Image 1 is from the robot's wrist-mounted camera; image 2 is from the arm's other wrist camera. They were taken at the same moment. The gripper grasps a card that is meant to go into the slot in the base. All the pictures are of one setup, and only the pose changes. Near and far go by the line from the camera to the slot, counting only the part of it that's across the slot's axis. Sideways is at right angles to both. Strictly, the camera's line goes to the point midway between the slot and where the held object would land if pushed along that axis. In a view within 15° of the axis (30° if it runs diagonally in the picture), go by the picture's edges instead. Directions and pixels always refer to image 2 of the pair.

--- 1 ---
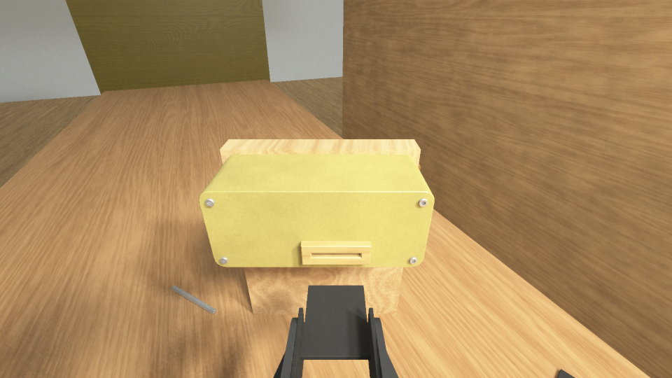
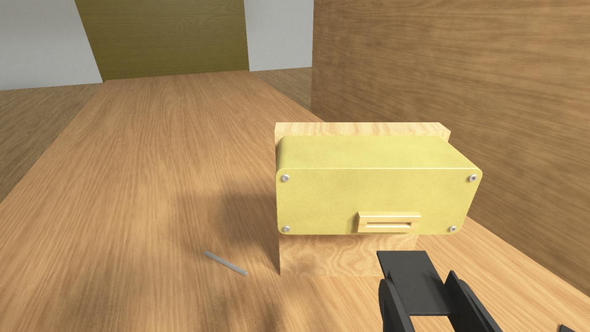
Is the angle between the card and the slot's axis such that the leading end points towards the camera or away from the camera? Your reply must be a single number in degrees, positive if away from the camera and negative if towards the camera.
0
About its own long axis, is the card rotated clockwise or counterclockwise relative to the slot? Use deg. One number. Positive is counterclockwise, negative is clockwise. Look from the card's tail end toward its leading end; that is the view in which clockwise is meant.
0
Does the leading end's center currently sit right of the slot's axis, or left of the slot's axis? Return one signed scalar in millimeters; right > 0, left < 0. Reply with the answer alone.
0
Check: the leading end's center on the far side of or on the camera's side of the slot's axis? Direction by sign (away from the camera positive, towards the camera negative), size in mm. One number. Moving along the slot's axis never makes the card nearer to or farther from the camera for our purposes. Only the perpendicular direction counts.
0

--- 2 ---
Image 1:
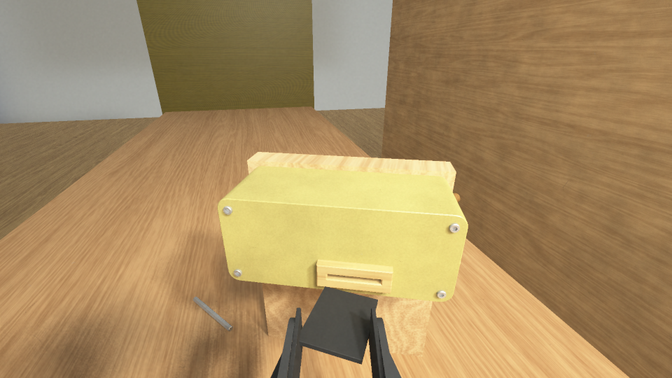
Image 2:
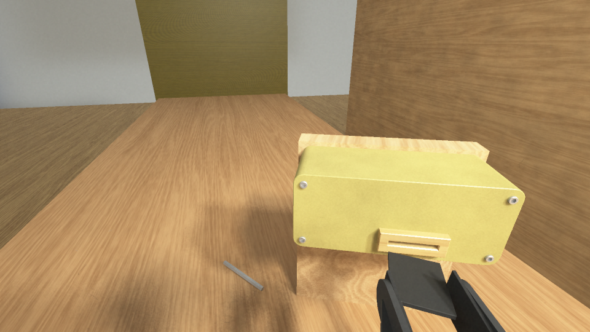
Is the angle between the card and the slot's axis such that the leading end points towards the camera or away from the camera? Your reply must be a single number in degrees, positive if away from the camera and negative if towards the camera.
9
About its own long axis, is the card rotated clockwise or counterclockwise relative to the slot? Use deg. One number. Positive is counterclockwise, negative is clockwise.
-2
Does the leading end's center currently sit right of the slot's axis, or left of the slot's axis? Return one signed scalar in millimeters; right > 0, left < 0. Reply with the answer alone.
-2
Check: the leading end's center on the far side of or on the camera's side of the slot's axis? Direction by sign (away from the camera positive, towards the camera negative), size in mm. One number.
3

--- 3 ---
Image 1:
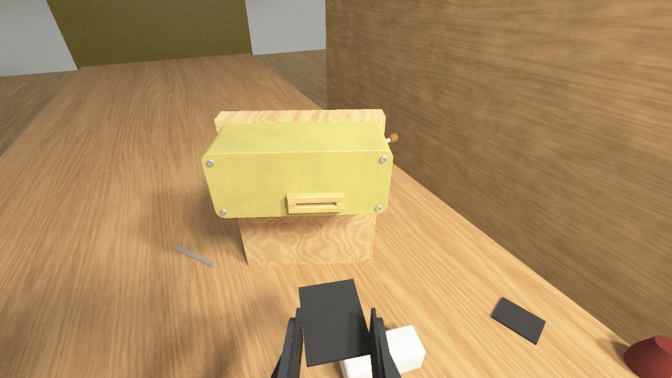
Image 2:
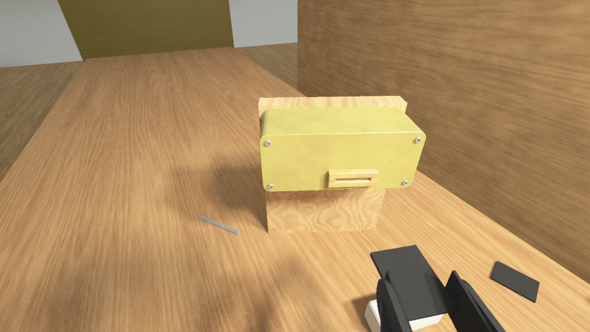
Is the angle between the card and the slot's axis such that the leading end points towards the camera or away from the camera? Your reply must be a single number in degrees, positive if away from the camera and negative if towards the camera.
-4
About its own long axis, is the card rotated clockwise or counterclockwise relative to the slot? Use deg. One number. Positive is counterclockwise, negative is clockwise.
0
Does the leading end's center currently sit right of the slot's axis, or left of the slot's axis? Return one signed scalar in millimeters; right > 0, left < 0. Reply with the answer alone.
6
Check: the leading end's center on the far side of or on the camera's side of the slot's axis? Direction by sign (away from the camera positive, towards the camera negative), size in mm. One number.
-1

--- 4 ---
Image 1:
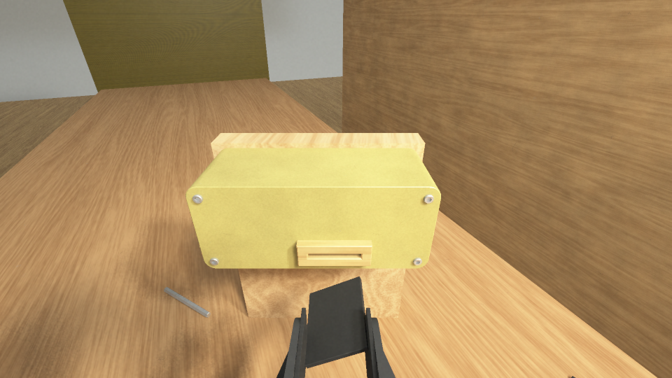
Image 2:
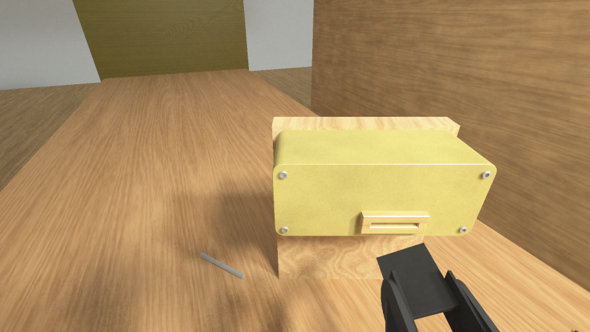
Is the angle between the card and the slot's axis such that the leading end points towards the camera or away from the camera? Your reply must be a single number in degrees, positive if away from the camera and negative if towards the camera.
-1
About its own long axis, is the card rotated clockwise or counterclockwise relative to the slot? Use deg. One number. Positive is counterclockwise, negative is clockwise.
26
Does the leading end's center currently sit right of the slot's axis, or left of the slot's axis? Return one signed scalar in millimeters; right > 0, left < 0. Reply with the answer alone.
-3
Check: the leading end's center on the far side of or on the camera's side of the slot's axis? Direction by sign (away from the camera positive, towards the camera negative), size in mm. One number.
6

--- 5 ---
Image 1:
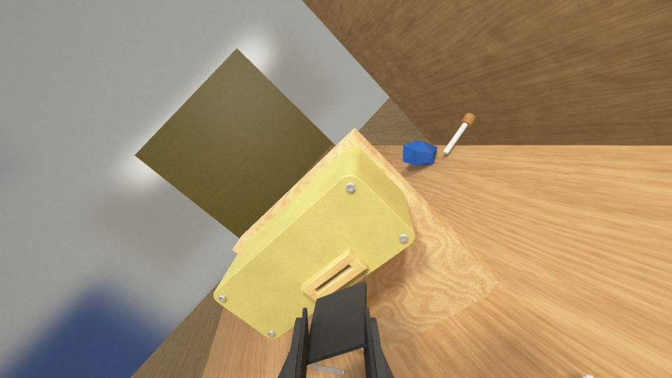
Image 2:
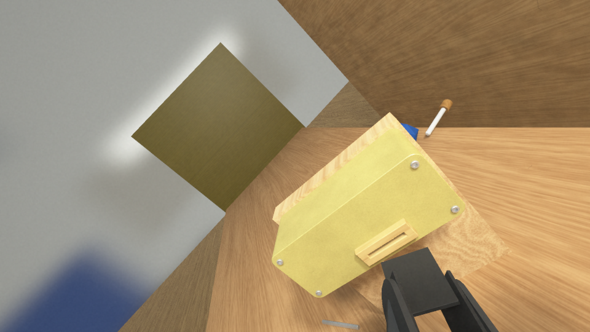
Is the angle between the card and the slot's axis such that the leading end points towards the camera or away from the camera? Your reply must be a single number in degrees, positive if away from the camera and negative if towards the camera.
4
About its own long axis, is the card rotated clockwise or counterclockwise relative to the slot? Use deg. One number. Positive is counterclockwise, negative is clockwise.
-17
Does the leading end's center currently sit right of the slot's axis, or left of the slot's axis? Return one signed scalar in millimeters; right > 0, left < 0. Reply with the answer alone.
7
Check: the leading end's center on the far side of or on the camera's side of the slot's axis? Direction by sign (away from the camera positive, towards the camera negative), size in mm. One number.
-3

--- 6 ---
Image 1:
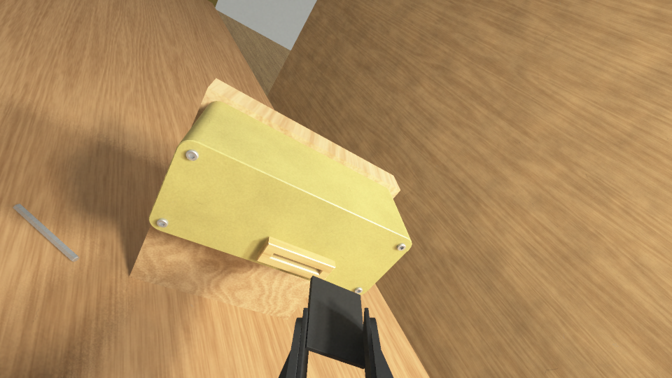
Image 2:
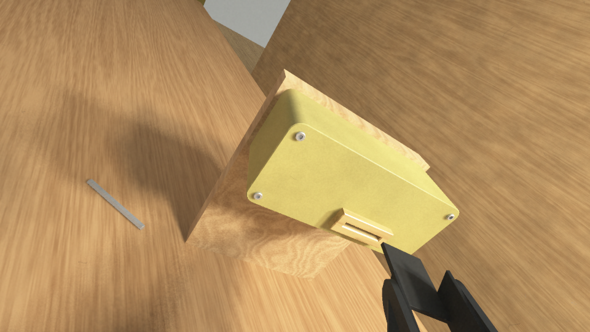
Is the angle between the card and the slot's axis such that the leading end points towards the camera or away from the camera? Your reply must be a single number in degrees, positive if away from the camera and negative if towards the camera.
6
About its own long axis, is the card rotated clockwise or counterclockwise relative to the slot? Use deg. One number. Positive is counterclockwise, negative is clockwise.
3
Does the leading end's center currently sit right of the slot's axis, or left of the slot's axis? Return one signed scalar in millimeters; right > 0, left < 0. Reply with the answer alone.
13
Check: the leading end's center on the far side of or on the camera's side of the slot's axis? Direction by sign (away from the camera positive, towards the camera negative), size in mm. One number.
11
